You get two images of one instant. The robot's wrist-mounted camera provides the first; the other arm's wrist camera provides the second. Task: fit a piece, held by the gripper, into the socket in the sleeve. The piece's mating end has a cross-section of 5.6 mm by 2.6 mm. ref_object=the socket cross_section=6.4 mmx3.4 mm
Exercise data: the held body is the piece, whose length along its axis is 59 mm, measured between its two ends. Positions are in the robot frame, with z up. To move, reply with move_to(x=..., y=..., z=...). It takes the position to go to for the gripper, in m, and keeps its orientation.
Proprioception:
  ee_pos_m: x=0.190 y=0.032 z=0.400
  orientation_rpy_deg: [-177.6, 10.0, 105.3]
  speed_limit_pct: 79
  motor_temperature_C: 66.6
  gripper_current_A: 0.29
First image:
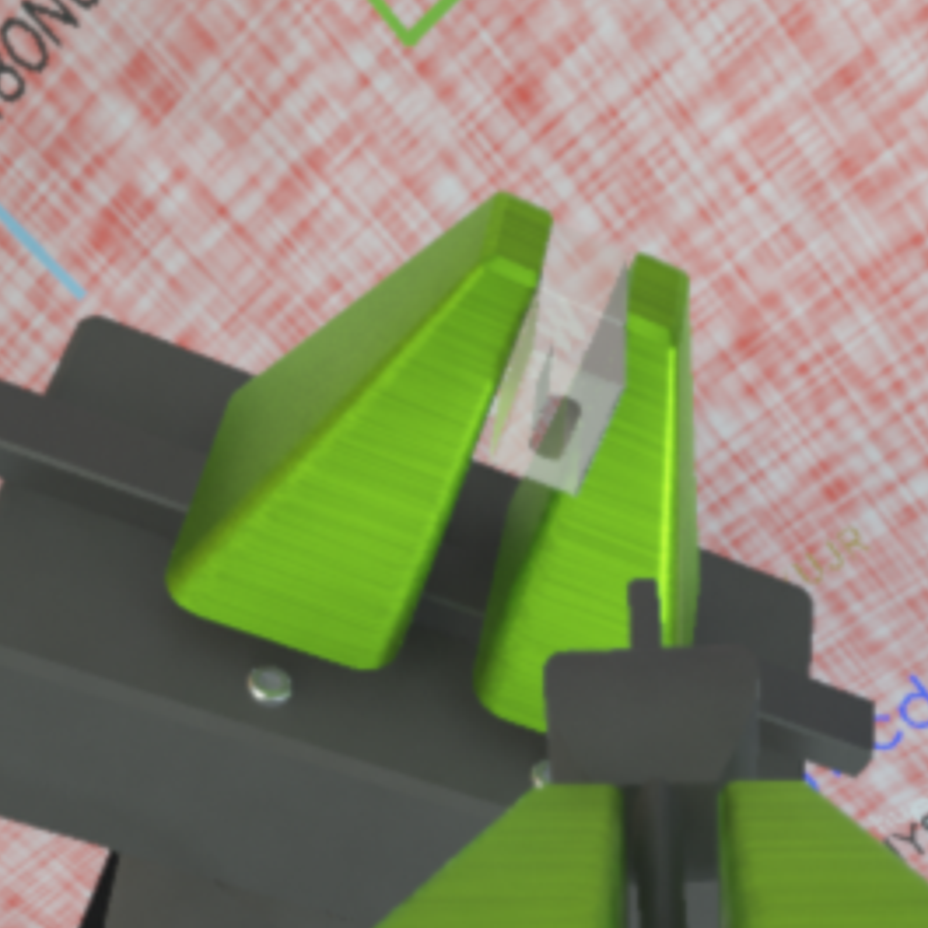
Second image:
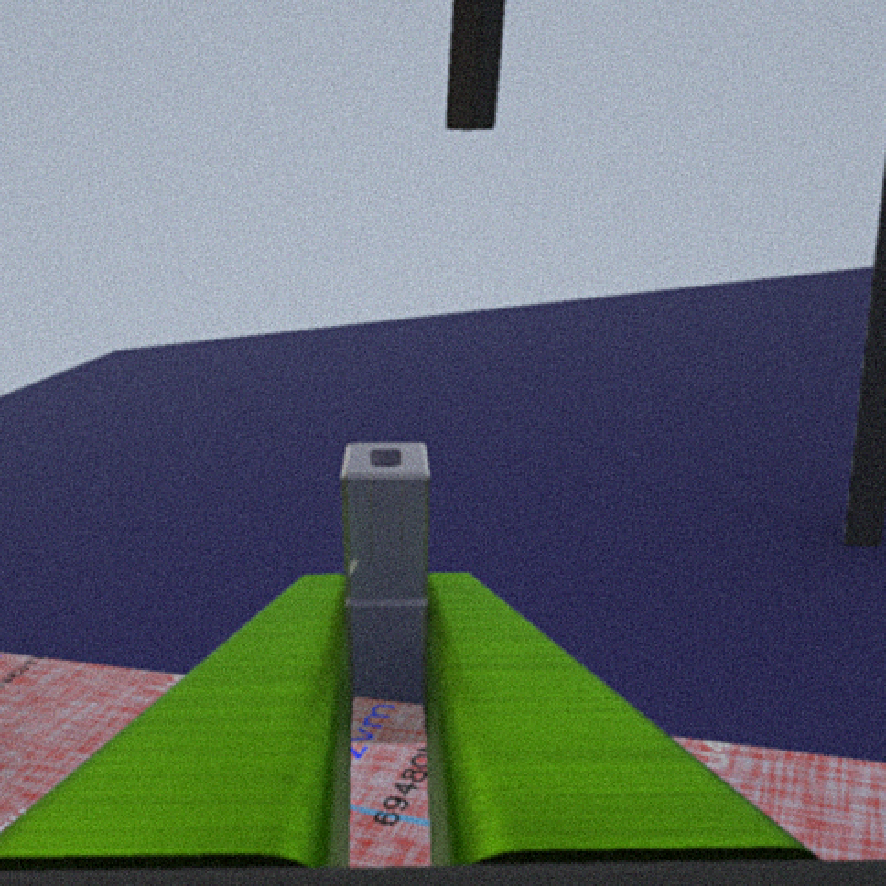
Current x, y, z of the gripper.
x=0.190 y=0.032 z=0.400
